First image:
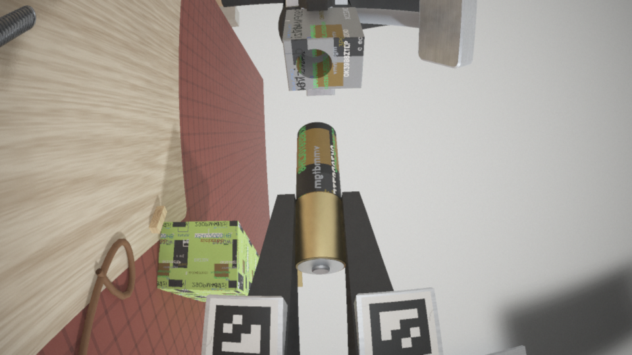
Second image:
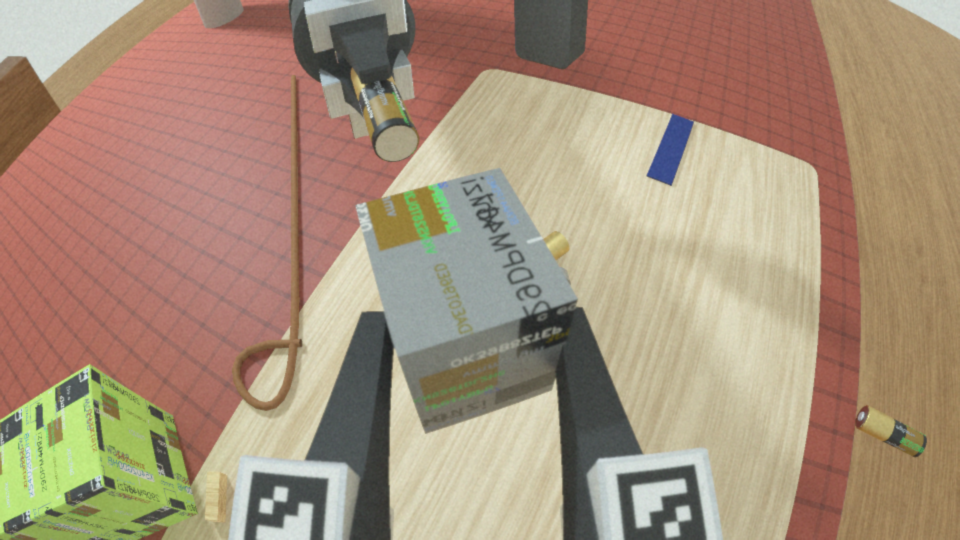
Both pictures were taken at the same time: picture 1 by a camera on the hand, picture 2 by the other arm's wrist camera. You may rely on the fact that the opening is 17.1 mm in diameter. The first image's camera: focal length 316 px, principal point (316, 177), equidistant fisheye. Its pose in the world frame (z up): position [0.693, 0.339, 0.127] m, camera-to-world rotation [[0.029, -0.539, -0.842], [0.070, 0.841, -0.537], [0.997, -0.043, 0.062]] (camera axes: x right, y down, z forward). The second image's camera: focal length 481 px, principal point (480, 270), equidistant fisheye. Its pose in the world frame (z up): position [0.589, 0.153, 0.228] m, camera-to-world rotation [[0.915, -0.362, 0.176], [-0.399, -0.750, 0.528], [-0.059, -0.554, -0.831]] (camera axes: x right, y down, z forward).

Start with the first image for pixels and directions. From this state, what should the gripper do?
It's lined up and straight, so push it straight in.
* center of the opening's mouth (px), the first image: (314, 64)
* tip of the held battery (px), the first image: (316, 135)
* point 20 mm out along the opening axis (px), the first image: (314, 90)
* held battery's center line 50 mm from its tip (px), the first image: (320, 267)
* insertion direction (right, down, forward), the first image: [-0.02, -0.81, 0.59]
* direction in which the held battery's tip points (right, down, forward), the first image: [-0.02, -0.81, 0.59]
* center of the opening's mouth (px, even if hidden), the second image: (441, 256)
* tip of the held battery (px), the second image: (396, 143)
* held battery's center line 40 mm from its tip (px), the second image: (373, 83)
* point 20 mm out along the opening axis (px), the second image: (419, 201)
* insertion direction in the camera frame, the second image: [0.34, 0.74, -0.58]
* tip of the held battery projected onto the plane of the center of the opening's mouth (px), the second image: (441, 256)
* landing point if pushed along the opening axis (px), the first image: (314, 64)
